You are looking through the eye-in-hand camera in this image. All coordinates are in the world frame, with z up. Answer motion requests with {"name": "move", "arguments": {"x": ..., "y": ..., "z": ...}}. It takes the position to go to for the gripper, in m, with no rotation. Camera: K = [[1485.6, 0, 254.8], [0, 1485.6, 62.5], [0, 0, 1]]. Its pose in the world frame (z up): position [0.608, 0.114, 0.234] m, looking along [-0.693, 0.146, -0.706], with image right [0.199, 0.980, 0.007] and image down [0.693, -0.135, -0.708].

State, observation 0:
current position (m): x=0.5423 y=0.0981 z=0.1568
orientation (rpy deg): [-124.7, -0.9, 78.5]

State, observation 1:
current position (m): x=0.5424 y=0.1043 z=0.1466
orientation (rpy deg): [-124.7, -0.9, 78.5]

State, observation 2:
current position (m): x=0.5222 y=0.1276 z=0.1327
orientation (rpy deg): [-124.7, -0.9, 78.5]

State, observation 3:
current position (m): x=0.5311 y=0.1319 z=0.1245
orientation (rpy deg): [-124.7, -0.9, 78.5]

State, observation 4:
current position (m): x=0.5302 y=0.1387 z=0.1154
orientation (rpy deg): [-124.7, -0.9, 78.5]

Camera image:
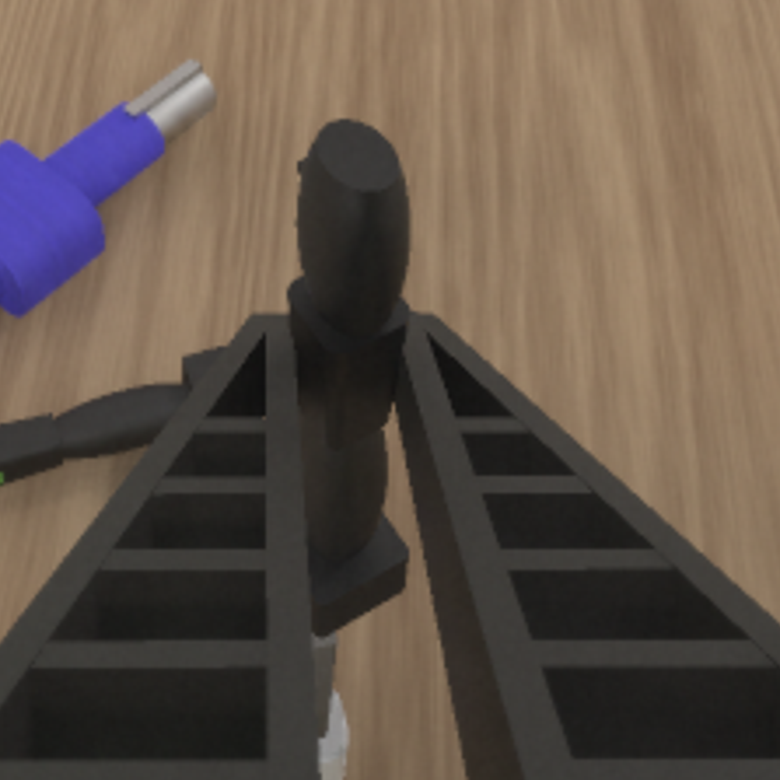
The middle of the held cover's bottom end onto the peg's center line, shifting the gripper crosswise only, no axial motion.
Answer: {"name": "move", "arguments": {"x": 0.5269, "y": 0.1388, "z": 0.1154}}
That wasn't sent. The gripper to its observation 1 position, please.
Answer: {"name": "move", "arguments": {"x": 0.5424, "y": 0.1043, "z": 0.1466}}
